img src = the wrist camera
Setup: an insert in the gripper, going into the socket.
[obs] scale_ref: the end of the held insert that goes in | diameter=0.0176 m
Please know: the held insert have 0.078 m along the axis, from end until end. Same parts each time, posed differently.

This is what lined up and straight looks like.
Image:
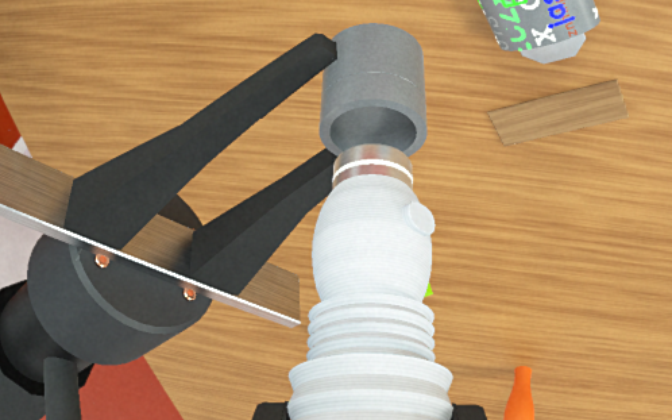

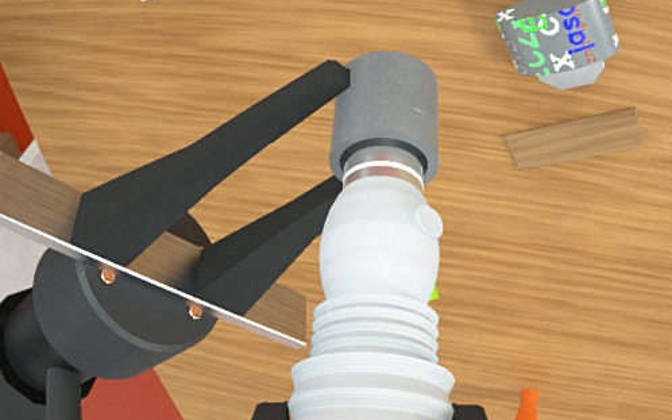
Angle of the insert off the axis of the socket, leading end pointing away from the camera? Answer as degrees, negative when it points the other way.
0.0
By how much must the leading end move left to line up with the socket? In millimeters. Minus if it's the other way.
0.0
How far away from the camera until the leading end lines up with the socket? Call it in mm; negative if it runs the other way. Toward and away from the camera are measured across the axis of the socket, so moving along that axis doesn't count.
0.9
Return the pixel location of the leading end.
(383,167)

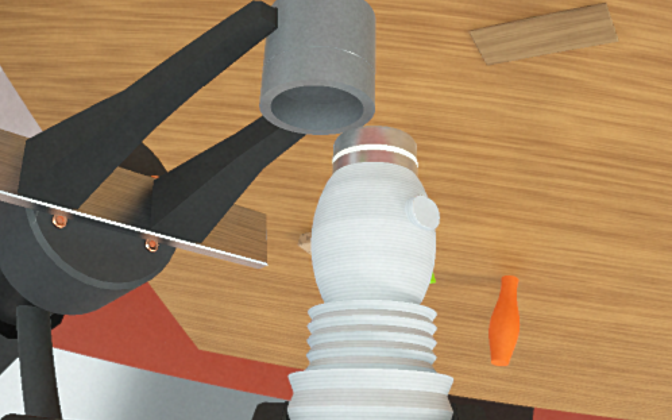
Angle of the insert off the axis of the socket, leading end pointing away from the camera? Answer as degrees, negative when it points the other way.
0.5
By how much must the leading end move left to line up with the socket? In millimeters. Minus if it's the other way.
12.6
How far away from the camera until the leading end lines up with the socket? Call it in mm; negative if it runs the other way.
-0.2
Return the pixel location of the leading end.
(375,144)

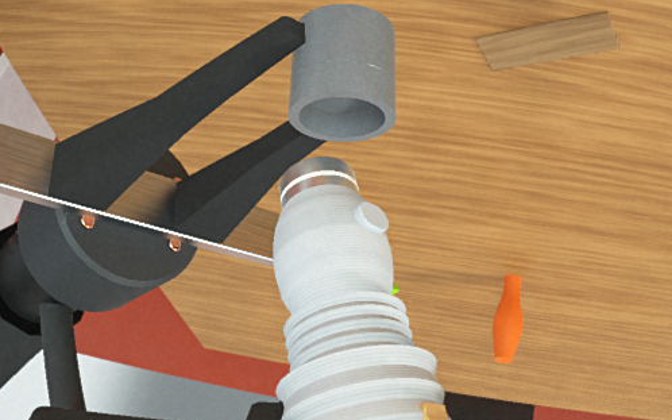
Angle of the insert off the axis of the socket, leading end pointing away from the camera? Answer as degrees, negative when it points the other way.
15.6
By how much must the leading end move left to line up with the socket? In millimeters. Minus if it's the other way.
-5.3
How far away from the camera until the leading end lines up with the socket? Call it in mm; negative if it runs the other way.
-3.7
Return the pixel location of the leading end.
(316,180)
